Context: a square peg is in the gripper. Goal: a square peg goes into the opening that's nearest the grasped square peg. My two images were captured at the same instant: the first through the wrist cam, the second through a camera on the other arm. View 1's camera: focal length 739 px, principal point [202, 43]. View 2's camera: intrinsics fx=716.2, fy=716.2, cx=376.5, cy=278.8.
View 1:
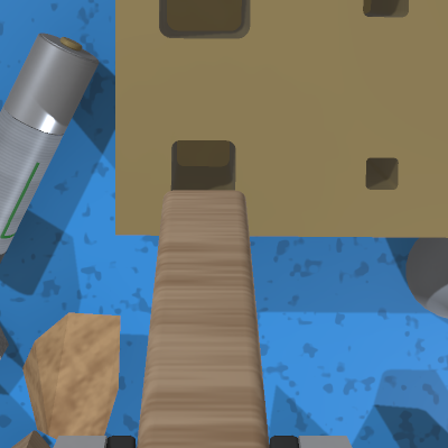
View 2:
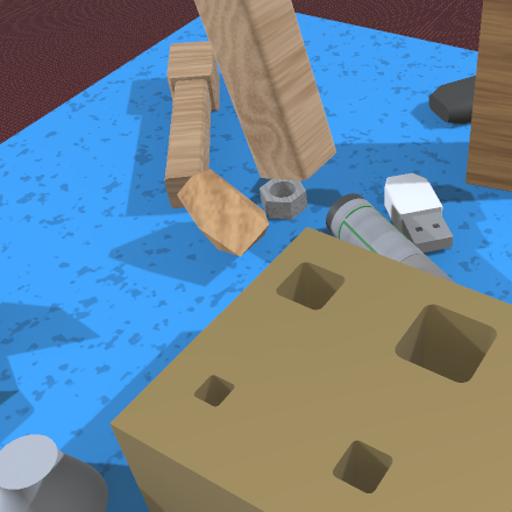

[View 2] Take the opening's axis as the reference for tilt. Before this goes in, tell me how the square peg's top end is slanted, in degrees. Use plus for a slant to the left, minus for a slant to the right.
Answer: +12°
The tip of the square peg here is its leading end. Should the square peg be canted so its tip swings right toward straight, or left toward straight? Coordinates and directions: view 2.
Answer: Left
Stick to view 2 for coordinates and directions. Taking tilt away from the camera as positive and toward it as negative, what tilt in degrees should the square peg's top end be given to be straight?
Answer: -10°
